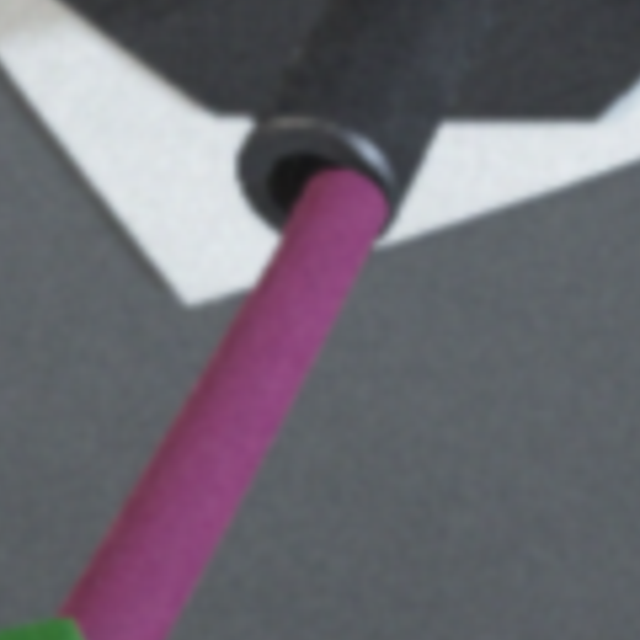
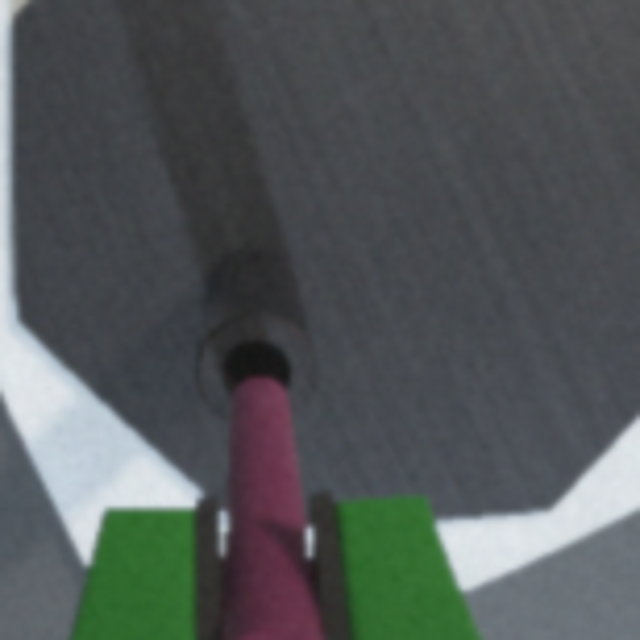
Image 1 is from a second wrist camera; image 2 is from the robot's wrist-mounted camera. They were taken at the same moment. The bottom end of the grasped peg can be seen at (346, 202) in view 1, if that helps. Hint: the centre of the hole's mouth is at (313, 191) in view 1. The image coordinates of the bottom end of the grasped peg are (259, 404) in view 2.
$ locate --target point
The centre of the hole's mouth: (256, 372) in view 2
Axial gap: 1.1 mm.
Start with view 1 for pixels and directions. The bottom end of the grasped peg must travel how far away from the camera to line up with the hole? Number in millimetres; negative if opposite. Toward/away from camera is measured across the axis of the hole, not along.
1.4
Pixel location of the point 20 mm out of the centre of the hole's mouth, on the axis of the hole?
(165, 451)
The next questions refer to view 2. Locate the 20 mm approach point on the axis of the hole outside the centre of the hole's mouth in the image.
(259, 439)
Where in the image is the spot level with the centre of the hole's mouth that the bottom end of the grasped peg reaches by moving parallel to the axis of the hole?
(259, 401)
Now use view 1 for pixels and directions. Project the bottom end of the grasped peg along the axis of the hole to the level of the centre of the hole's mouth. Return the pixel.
(353, 190)
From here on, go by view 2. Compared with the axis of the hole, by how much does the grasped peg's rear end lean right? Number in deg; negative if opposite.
0
